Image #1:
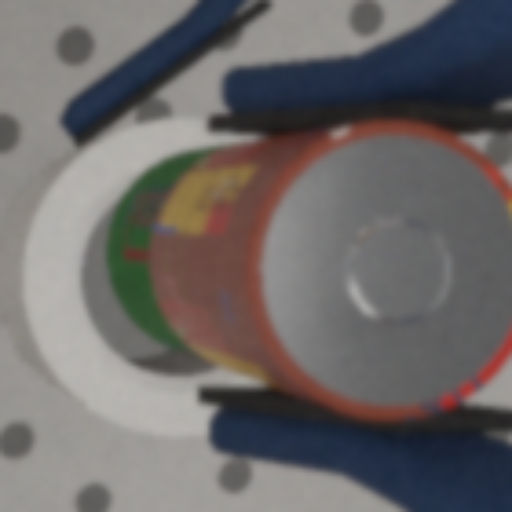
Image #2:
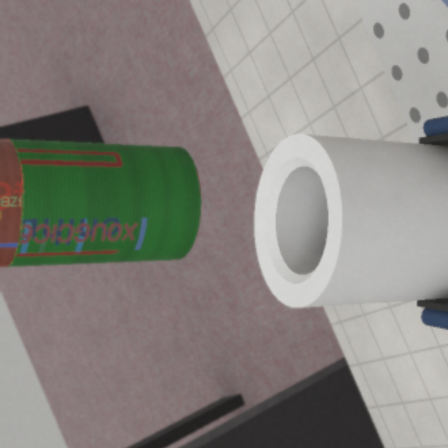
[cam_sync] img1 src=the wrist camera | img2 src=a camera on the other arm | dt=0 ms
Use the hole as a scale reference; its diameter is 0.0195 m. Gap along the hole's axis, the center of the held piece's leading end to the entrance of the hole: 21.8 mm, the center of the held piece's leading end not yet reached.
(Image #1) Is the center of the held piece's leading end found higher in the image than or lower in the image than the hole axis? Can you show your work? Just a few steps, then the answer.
Tip at [208, 251], hole at [182, 277]
Gap along the axis ≈ 21.8 mm
Pushed straight in, it lands at [173, 251]
Its miss has a component of 26.1 px up in the image
Scale that way ≈ 10.28 px/mm
Offset = 26.1 / 10.28 = 2.5 mm
Final answer: higher
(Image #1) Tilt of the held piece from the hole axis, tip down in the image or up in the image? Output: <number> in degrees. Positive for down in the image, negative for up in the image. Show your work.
Tip at [208, 251]
50 mm back along its center line: [338, 264]
If it were straight, that would be at [328, 253]
The difference has a component of 11.2 px down in the image
At about 14.96 px/mm, that's 11.2 / 14.96 = 0.7 mm
Its back end leans asin(0.7 / 50) = 1° that way, so its tip points up in the image
Final answer: -1
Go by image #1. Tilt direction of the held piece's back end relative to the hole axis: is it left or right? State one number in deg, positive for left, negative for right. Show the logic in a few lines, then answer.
Tip at [208, 251]
50 mm back along its center line: [338, 264]
If it were straight, that would be at [328, 253]
The difference has a component of 10.3 px right
At about 14.61 px/mm, that's 10.3 / 14.61 = 0.7 mm
Its back end leans asin(0.7 / 50) = 1° that way, so its tip points left
Final answer: -1
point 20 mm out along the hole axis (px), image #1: [215, 280]
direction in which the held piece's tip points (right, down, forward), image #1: [-0.20, 0.02, 0.98]
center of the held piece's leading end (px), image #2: [179, 203]
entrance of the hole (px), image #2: [294, 220]
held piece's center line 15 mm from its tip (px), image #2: [83, 203]
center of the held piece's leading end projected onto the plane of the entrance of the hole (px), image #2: [297, 205]
